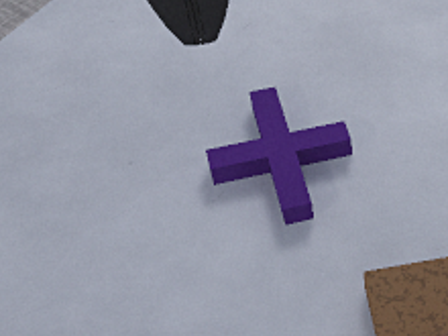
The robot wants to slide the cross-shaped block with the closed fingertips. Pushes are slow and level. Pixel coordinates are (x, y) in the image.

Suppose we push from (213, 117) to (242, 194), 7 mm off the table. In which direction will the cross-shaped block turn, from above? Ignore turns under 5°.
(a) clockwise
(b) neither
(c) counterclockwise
c
